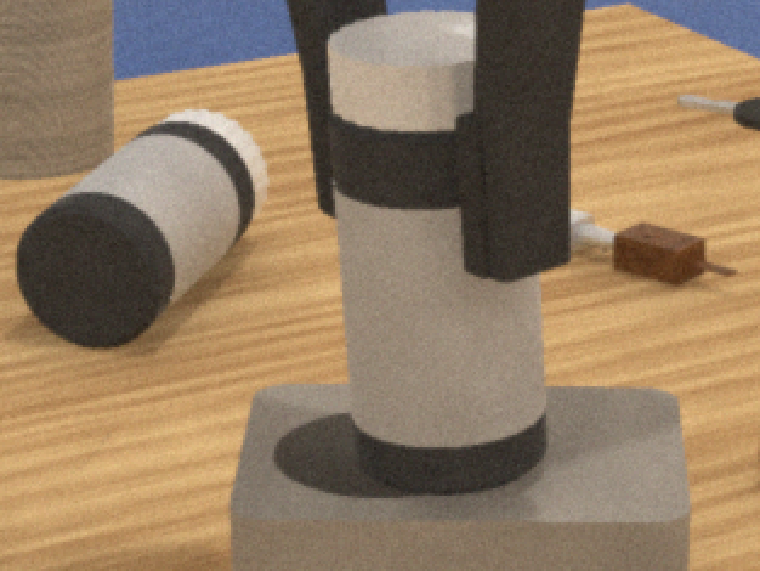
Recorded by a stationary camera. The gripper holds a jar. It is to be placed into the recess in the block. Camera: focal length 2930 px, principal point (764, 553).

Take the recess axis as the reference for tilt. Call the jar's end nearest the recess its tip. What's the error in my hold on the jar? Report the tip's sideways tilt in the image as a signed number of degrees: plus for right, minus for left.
2.9°
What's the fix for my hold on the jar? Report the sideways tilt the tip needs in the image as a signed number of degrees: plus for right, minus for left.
-2.9°
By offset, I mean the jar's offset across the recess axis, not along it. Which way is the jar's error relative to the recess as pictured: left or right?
Right
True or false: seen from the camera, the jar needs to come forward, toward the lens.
False
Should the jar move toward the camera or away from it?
away
